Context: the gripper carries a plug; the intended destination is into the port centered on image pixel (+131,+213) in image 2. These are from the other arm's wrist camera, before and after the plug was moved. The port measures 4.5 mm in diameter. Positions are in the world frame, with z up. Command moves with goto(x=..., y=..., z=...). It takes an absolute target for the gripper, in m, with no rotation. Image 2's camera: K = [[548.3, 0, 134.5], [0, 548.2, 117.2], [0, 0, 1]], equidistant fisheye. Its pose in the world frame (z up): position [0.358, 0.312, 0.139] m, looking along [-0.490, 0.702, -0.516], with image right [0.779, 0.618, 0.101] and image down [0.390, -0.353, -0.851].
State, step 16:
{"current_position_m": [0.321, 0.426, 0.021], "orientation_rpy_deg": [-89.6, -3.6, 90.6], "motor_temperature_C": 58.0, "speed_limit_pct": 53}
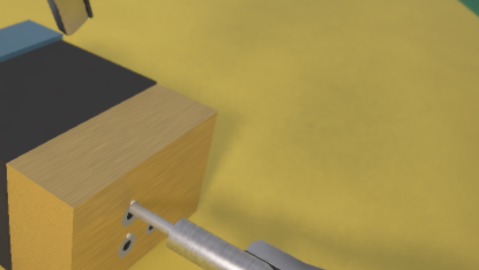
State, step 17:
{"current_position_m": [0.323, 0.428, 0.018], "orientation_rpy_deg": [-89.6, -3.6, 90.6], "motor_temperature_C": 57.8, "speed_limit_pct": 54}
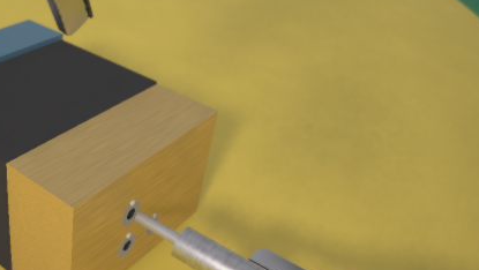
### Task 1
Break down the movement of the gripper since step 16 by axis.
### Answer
[0.002, 0.002, -0.003]
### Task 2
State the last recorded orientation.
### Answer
[-89.6, -3.6, 90.6]
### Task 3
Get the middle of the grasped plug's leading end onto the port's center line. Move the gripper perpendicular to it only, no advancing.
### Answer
goto(x=0.323, y=0.429, z=0.016)
